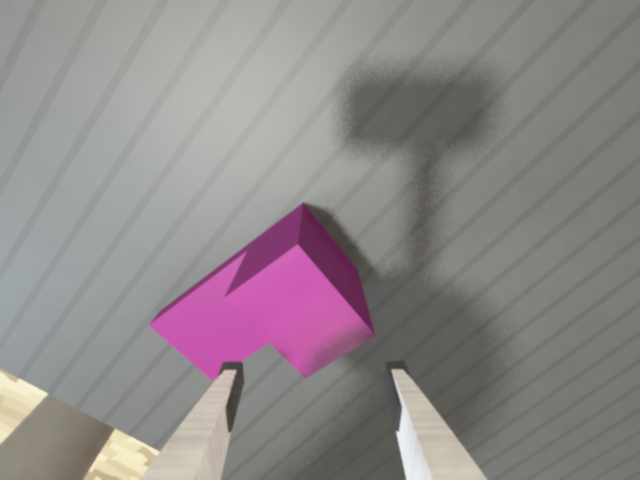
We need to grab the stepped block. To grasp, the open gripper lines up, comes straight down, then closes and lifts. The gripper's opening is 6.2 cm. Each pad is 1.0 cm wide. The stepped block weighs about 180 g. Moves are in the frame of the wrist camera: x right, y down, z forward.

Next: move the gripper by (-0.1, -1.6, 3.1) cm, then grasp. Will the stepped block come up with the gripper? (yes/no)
no
